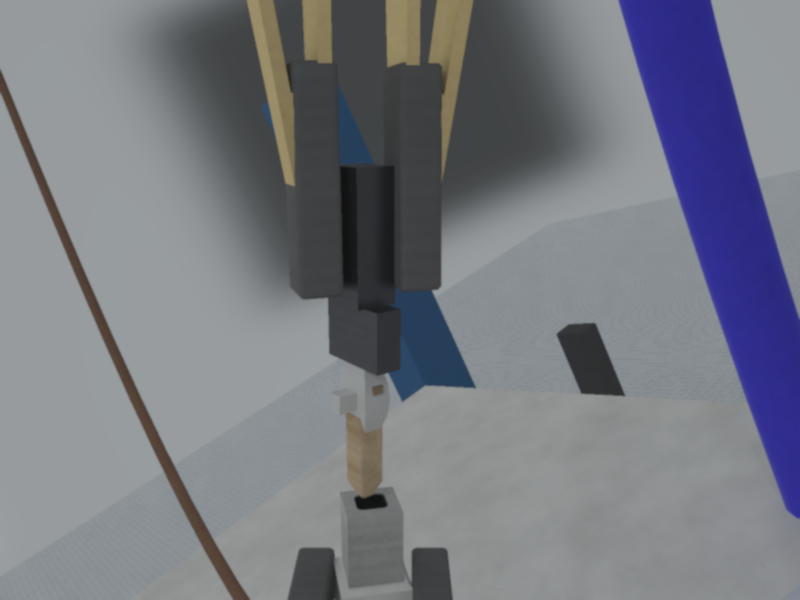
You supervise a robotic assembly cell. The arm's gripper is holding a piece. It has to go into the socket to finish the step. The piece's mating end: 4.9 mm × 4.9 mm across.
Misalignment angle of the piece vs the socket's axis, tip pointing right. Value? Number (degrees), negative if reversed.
-1

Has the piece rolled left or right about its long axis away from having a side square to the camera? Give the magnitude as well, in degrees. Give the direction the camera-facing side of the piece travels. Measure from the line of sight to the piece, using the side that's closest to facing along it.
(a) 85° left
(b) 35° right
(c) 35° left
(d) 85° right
b

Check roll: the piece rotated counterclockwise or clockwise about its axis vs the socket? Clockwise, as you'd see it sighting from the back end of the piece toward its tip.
counterclockwise

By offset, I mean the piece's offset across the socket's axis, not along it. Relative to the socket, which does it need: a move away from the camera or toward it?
away

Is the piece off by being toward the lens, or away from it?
Toward the lens, 1 mm.

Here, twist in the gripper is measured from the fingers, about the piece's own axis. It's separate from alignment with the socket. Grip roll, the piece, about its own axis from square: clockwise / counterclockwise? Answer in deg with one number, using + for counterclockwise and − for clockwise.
20

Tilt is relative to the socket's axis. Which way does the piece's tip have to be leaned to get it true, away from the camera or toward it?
Toward
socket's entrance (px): [370, 501]
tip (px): [364, 493]
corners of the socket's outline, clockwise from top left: [354, 496], [382, 493], [388, 507], [358, 510]
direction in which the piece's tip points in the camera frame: [0.00, 0.97, 0.24]
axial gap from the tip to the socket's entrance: 2 mm
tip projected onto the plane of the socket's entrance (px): [365, 504]
